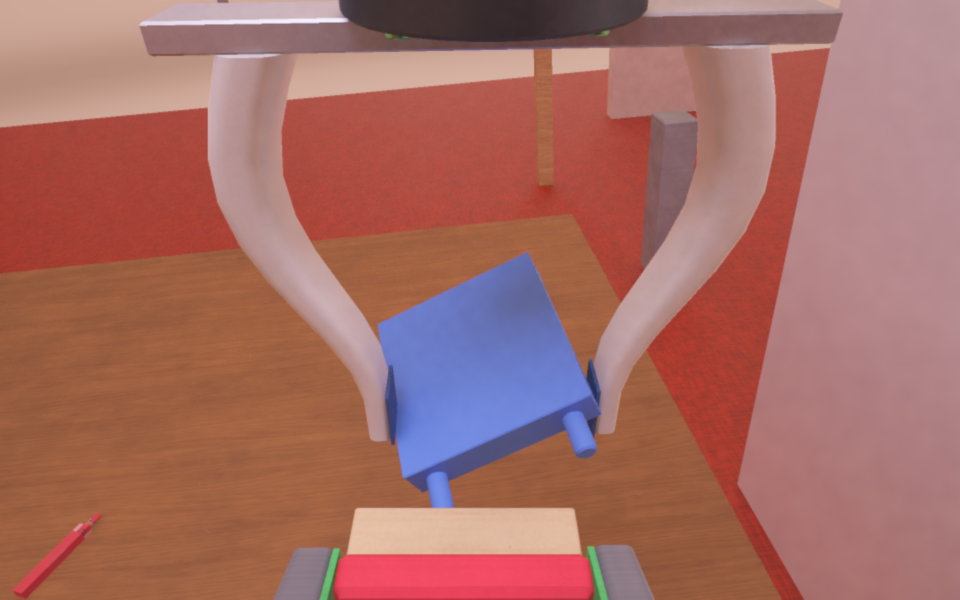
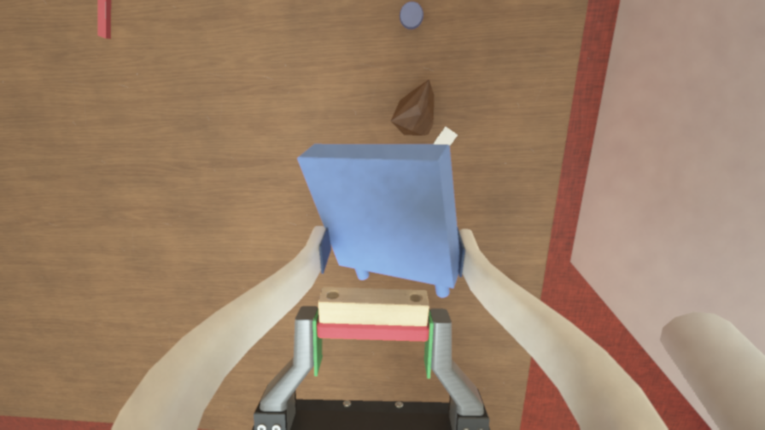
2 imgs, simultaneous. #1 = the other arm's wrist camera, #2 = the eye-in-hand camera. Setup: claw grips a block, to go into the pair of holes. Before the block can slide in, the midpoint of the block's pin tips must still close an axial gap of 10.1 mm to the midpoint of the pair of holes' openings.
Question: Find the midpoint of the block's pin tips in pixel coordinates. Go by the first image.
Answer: (514, 484)
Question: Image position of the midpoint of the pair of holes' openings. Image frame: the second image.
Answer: (374, 295)
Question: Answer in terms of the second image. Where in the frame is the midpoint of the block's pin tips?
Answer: (401, 284)
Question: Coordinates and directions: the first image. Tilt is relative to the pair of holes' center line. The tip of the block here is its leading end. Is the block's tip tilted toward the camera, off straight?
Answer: No.
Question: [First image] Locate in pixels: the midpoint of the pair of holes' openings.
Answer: (465, 522)
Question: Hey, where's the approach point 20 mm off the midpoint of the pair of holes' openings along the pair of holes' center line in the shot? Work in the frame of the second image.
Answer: (374, 263)
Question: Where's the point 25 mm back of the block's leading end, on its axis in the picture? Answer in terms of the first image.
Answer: (492, 410)
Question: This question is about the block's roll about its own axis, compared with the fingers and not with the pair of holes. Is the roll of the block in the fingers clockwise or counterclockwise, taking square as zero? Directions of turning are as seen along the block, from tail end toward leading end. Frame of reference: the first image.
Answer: Clockwise
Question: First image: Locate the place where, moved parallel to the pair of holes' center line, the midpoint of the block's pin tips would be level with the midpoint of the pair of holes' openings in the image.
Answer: (516, 516)
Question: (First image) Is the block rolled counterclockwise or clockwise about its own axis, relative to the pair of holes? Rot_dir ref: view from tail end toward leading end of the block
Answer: Clockwise
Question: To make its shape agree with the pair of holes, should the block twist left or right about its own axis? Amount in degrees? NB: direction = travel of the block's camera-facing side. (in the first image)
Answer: 25° right
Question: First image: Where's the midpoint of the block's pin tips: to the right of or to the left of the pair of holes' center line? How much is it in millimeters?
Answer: 13 mm right
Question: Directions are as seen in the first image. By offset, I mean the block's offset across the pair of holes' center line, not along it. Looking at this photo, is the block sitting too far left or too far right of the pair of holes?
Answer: It's sitting too far right.
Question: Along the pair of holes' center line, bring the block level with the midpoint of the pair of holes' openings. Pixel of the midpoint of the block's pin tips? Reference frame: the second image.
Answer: (400, 300)
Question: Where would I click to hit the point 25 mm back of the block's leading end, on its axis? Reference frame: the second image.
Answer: (391, 247)
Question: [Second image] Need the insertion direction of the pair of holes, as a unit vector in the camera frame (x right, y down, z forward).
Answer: [-0.03, 0.91, 0.42]
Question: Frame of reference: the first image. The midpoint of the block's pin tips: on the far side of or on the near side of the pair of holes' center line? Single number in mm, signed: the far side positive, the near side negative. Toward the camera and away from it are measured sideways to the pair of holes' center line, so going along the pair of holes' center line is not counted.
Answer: -2
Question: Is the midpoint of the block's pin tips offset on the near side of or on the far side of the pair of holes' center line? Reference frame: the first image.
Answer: Near side
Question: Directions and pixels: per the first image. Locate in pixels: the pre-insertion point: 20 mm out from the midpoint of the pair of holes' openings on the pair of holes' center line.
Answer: (466, 463)
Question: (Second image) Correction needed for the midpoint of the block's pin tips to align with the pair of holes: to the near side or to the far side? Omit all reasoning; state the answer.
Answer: Far side
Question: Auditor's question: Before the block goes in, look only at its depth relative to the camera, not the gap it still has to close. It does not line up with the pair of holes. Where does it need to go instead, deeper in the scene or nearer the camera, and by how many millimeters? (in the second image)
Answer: Deeper in the scene, 2 mm
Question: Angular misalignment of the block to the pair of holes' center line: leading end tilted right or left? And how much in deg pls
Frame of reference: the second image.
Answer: 13° right
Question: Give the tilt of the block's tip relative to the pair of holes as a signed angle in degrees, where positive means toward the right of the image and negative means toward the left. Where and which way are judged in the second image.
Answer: +13°
